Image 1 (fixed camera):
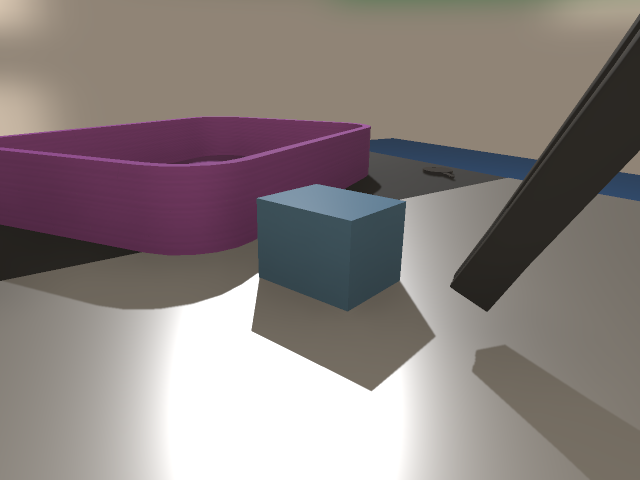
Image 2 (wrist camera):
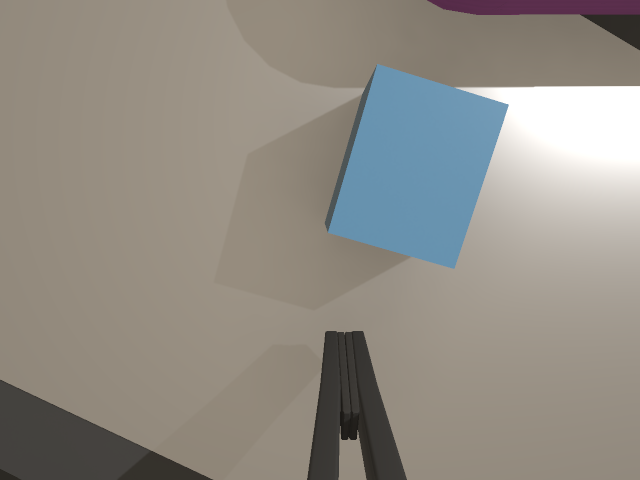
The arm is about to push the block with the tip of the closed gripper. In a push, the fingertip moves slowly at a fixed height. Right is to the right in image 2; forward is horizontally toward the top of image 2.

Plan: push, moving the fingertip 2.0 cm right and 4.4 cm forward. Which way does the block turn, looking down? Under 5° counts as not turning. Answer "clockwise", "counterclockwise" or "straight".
counterclockwise

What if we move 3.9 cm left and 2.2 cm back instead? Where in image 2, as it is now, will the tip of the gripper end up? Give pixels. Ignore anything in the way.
(232, 407)

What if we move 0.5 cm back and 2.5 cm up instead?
(349, 396)

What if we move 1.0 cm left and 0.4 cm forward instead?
(313, 334)

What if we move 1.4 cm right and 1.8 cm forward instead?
(385, 293)

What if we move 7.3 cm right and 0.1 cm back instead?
(555, 348)

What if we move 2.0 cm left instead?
(285, 345)
